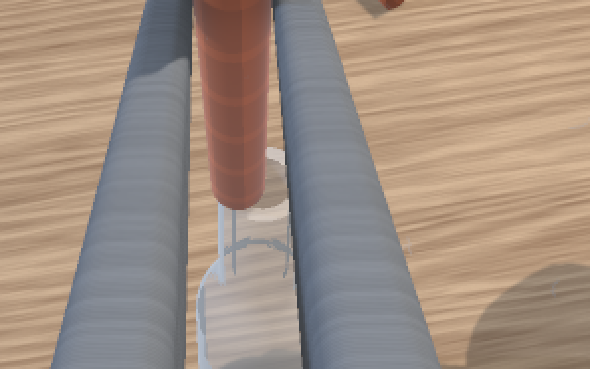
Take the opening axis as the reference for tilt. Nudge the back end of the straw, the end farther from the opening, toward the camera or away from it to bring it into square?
Away from it
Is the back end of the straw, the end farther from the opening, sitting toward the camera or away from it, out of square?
Toward the camera
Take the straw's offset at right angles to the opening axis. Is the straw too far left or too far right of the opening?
left
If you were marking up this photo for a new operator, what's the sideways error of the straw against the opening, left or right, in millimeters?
Left, 5 mm
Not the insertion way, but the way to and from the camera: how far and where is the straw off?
1 mm too close to the camera
